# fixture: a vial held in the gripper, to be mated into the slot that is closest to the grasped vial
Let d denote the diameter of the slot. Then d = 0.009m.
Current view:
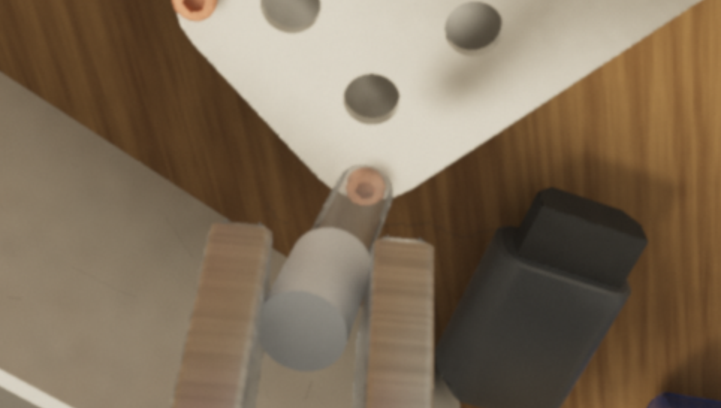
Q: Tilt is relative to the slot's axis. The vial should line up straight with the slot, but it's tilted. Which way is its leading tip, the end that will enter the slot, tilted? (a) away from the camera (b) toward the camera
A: a

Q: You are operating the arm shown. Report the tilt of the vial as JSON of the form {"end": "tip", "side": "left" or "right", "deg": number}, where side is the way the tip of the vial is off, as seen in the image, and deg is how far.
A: {"end": "tip", "side": "right", "deg": 9}

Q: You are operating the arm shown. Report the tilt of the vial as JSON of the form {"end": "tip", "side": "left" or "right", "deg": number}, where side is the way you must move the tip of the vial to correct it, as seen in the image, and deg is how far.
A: {"end": "tip", "side": "left", "deg": 9}

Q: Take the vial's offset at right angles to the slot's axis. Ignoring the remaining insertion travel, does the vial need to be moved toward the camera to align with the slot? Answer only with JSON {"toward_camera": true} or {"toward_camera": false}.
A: {"toward_camera": true}

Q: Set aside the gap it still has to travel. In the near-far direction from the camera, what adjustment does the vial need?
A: Move it nearer the camera.
